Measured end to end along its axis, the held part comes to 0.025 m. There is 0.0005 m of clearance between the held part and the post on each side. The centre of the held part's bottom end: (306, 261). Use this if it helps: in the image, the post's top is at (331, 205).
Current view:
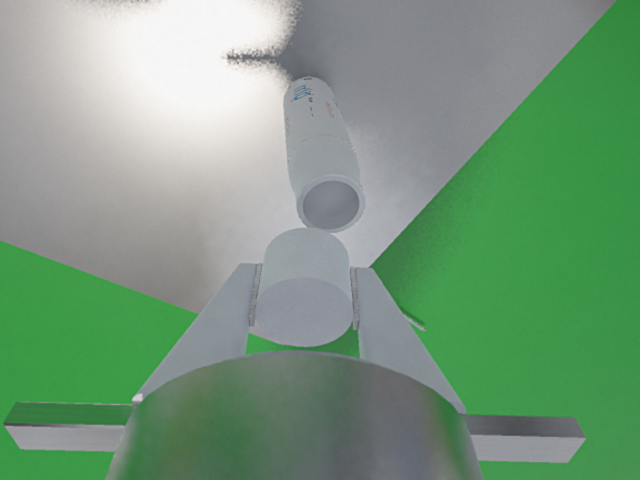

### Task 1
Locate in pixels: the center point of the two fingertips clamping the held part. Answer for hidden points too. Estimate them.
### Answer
(306, 269)
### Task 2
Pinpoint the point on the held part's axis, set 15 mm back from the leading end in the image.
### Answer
(305, 291)
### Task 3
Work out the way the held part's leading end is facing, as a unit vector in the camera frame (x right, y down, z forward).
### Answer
[0.00, -0.59, 0.81]
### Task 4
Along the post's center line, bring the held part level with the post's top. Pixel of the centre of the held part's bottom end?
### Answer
(303, 235)
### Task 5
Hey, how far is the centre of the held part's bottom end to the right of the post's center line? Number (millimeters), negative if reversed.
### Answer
-12.0
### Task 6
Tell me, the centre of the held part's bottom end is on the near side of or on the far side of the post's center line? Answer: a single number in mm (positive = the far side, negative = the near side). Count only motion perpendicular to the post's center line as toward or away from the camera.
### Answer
11.5
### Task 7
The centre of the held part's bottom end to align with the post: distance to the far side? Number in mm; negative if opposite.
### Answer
-11.5
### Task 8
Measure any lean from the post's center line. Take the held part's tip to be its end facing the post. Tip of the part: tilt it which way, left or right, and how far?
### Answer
5.3° to the left
